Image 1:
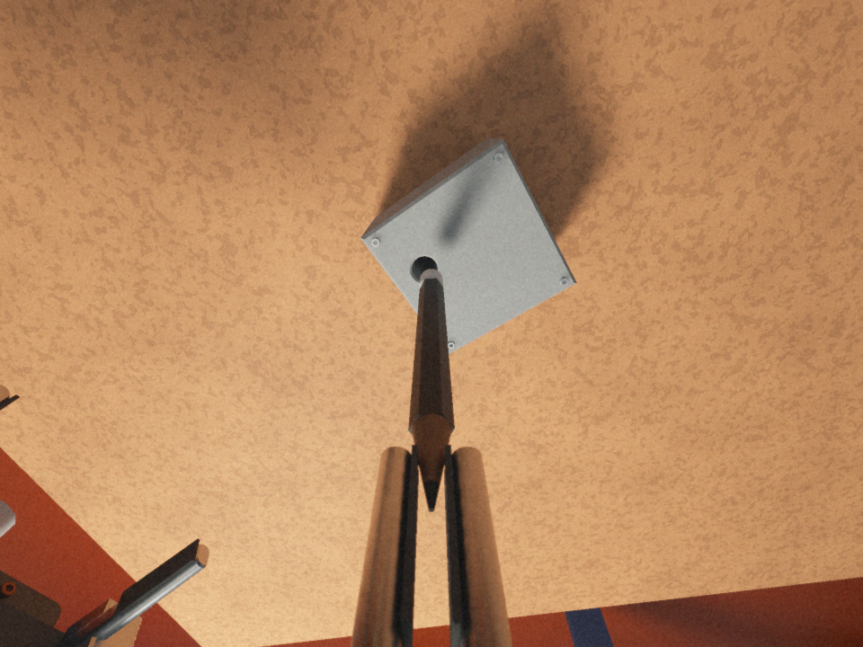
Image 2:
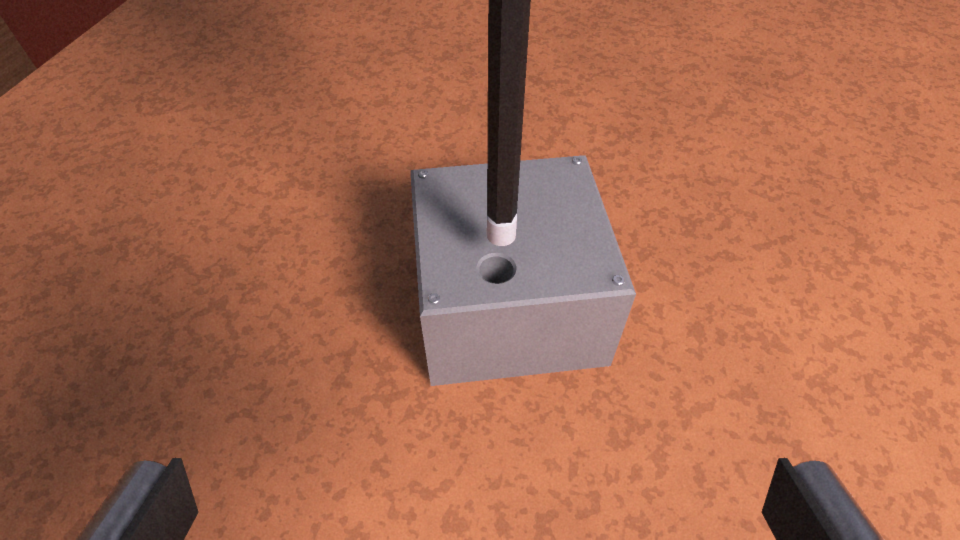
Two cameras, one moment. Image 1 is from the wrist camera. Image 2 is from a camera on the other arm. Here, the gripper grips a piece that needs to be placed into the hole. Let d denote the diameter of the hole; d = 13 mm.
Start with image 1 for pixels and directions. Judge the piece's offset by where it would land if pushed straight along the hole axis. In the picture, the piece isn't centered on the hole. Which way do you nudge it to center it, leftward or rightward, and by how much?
Leftward, 3 mm
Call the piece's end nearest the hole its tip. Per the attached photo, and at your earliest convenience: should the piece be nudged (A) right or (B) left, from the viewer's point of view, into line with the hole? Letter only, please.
B
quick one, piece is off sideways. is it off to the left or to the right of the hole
to the right
